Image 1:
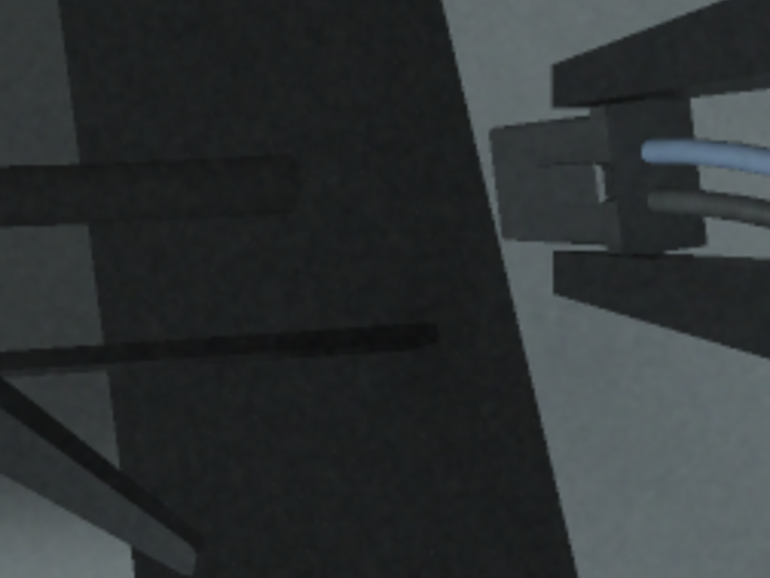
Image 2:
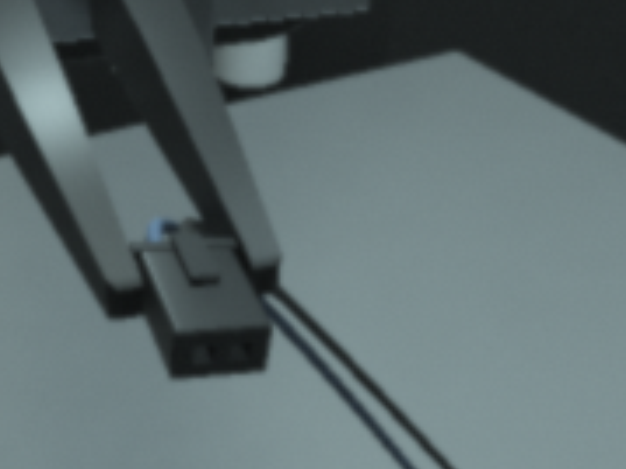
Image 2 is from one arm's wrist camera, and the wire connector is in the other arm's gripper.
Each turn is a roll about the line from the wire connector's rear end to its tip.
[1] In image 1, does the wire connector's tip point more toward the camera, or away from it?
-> Away

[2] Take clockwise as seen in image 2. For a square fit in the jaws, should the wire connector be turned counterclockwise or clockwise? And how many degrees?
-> Counterclockwise, 7 deg

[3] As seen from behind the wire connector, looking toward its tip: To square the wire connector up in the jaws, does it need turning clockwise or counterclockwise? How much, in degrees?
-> Clockwise, 7 deg
